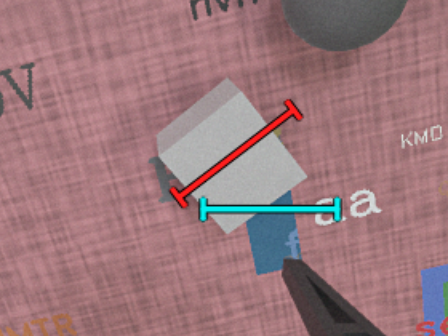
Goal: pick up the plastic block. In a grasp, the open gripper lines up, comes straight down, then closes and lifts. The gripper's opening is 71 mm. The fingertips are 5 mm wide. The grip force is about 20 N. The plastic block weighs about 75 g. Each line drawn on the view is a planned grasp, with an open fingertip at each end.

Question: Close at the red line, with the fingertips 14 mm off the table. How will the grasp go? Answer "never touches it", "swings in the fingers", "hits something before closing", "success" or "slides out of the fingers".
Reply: success
